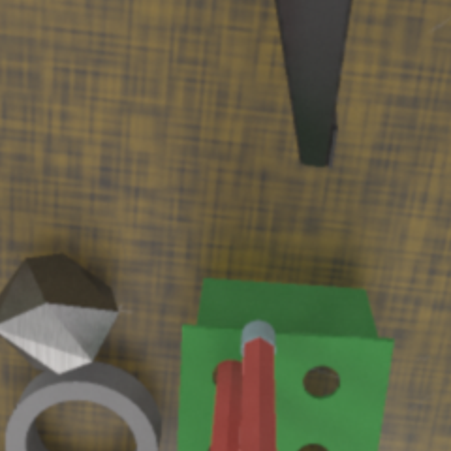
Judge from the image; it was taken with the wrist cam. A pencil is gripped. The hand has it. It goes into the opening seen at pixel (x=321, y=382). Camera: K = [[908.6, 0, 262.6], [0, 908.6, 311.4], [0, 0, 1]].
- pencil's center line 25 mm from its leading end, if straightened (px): [258, 378]
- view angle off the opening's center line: 29 deg
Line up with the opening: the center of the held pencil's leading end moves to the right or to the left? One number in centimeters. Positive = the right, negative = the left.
1.64
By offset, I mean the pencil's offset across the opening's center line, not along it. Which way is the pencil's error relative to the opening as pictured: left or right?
Left
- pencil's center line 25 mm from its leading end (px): [258, 378]
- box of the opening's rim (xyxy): [302, 365, 340, 399]
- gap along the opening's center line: 0.66 cm
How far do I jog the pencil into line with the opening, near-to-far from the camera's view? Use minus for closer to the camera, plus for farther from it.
+19.4 mm
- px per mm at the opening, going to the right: 3.6
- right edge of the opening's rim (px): [340, 381]
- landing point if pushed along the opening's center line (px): [258, 323]
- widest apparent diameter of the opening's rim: 38 px
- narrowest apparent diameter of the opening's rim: 33 px
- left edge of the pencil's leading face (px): [245, 334]
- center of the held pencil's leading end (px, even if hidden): [258, 334]
